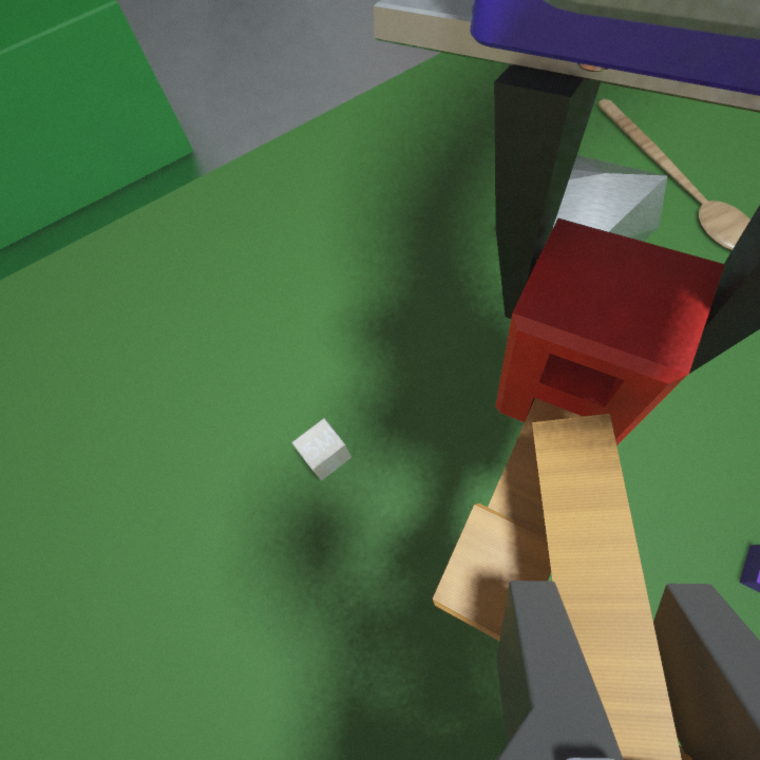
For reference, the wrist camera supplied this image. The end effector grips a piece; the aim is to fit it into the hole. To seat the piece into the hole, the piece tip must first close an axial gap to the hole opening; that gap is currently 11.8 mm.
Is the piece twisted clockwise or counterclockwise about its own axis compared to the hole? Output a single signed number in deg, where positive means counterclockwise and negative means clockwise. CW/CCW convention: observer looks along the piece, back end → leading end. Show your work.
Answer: Across its leading end, its midline runs from [535, 434] to [608, 426]
Matched to the hole, that would run from [535, 432] to [607, 429]
So it's rolled about 13° counterclockwise
=> 13

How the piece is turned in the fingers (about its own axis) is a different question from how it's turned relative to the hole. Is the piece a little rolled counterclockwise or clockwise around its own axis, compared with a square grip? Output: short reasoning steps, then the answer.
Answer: Across its leading end, its midline runs from [535, 434] to [608, 426]
Square in the fingers, that would run from [536, 430] to [605, 431]
So it's rolled about 21° counterclockwise
=> counterclockwise

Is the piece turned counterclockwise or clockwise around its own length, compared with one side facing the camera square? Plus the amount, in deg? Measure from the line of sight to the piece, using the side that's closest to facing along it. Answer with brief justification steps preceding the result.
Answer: Across its leading end, its midline runs from [535, 434] to [608, 426]
Square to the camera, that would run from [535, 435] to [608, 426]
So it's rolled about 1° clockwise
=> 1 degree clockwise

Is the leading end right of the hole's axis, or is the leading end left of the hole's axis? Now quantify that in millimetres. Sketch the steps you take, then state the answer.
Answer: Leading end at [571, 430], hole at [578, 381]
Gap along the axis ≈ 11.8 mm
Pushed straight in, it lands at [589, 385]
Its miss has a component of 11.7 px right
Scale that way ≈ 4.71 px/mm
Offset = 11.7 / 4.71 = 2.5 mm
=> 2.5 mm right

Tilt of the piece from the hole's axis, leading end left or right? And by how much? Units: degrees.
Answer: 27 degrees left

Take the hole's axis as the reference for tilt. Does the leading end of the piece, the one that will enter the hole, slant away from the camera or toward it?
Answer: away

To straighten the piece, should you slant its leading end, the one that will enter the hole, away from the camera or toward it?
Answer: toward
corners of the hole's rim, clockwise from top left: [549, 353], [624, 380], [604, 407], [539, 382]
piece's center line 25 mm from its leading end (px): [590, 549]
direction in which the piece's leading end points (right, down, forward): [0.02, -0.89, 0.45]
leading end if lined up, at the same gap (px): [560, 426]
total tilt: 27 degrees
